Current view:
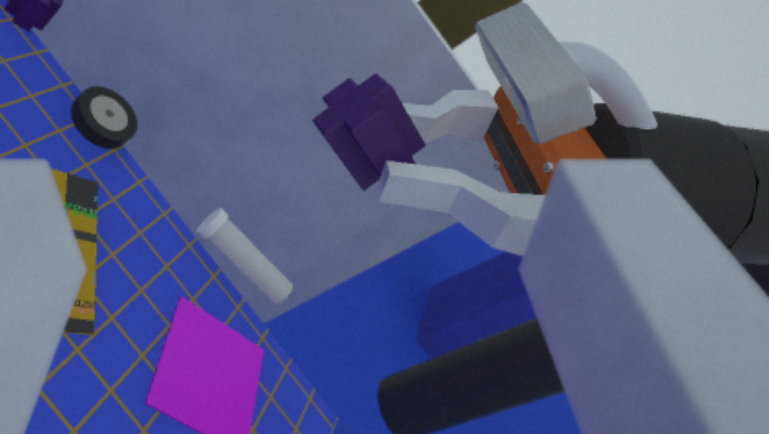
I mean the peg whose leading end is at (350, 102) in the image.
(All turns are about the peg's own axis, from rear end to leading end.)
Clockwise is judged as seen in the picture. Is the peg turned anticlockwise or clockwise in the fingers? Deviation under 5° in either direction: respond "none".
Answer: anticlockwise
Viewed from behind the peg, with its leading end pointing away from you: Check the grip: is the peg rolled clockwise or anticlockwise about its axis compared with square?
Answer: clockwise
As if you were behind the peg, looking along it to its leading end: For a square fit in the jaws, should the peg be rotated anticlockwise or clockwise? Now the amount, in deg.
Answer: 18° anticlockwise
